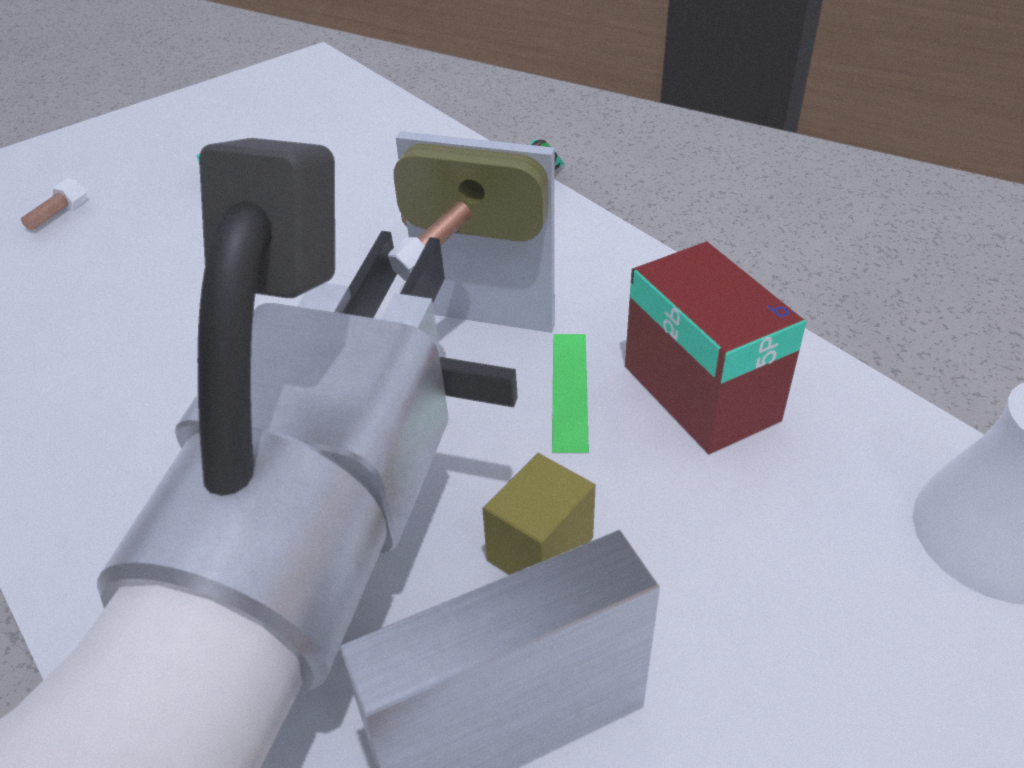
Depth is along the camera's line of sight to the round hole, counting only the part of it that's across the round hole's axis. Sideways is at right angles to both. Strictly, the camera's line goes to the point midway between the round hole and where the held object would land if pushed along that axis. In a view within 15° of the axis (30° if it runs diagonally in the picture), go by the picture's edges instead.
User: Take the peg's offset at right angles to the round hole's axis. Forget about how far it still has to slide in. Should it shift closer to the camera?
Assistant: Yes
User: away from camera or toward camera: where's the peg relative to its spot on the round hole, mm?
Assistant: away from camera, 5.3 mm
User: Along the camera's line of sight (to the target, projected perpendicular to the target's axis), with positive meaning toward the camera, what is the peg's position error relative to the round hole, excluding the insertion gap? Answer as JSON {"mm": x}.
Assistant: {"mm": -5.3}
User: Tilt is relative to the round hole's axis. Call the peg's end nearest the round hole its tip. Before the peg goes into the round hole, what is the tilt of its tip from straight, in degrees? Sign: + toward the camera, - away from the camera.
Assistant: +25°
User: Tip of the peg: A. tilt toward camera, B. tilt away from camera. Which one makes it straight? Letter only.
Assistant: B
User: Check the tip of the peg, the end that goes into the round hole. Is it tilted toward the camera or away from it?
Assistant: Toward the camera
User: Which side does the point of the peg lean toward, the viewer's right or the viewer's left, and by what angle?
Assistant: The viewer's right, 16°
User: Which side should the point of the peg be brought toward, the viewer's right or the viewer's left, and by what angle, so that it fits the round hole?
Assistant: The viewer's left, 16°
